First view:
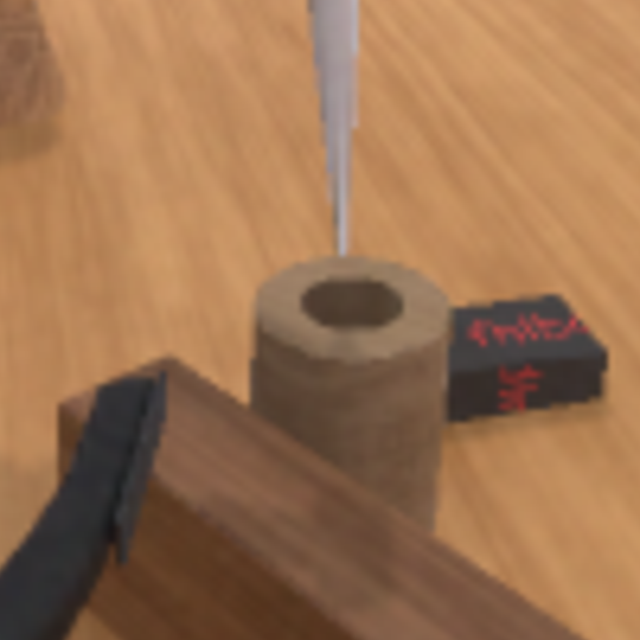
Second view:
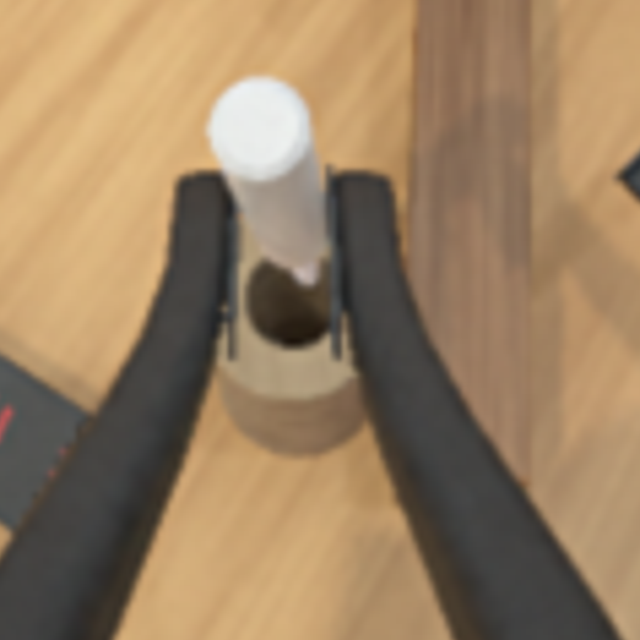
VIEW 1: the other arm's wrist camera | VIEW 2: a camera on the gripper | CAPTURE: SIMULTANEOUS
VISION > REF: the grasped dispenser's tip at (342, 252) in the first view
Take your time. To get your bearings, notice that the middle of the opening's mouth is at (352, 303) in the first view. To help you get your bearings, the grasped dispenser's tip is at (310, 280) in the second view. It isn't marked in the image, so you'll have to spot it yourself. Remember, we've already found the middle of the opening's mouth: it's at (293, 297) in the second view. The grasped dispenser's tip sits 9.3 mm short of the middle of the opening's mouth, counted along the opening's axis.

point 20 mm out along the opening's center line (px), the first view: (359, 179)
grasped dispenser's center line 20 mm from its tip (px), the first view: (337, 118)
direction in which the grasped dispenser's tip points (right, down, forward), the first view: [0.03, 0.98, 0.21]
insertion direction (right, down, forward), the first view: [-0.06, 0.95, 0.32]
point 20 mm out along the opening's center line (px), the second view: (290, 257)
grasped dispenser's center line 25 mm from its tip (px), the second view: (300, 251)
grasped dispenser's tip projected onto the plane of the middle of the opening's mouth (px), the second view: (311, 298)
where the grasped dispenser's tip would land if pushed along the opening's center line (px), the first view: (340, 309)
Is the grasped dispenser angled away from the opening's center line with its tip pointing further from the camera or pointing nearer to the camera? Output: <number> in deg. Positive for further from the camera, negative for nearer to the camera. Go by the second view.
8
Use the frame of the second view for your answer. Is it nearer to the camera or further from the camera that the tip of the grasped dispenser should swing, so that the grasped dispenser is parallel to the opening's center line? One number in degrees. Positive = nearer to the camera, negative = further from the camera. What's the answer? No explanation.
8
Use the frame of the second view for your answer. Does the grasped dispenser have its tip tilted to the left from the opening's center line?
no
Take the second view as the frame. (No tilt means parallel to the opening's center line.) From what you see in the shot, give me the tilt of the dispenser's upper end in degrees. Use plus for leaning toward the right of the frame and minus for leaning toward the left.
-3°
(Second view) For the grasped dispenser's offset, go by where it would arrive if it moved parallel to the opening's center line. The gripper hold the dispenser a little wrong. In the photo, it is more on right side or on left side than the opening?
Right side
